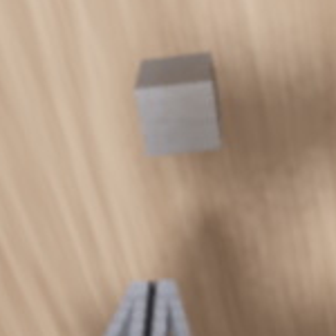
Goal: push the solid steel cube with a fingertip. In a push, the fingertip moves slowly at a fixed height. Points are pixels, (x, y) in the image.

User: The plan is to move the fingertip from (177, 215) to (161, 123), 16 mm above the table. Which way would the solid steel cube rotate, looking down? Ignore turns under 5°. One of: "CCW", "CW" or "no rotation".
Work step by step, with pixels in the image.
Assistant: In the image, it goes mostly up.
The center of mass is at (179, 103). Projected to the push's height, it's at (179, 111).
The push's line passes left of the center of mass.
Pushing up, left of the center of mass, turns it clockwise.
Answer: CW
